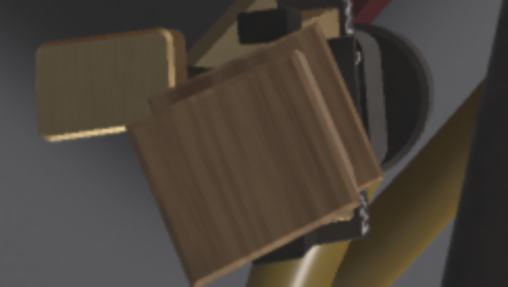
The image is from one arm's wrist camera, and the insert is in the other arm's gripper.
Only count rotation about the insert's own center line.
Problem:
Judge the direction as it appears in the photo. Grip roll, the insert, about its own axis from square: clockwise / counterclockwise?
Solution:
Counterclockwise
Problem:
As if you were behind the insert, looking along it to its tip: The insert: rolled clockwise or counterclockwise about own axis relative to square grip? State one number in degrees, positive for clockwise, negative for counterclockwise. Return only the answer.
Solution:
18
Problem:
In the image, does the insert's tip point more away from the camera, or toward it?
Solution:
Toward
